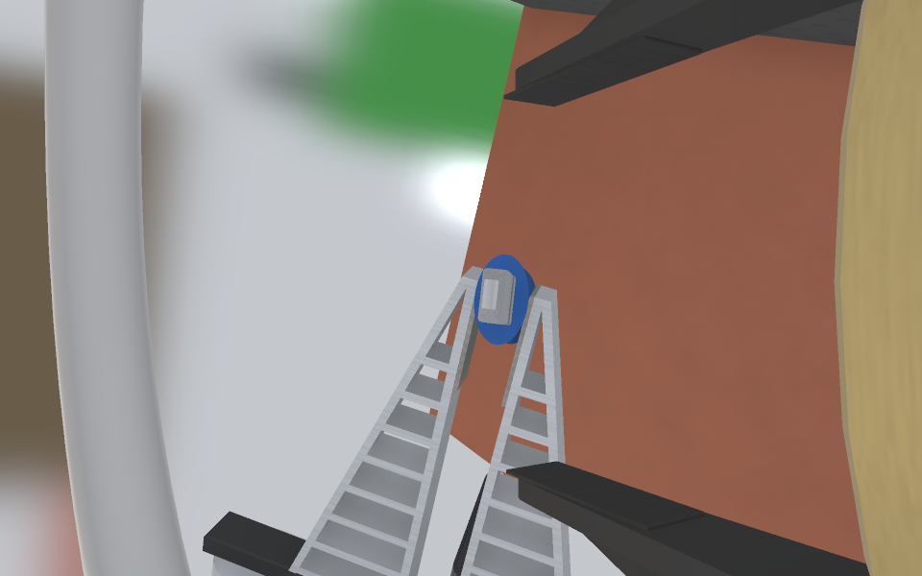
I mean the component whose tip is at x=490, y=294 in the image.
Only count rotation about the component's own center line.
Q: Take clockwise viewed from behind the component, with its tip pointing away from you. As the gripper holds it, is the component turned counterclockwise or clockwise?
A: clockwise
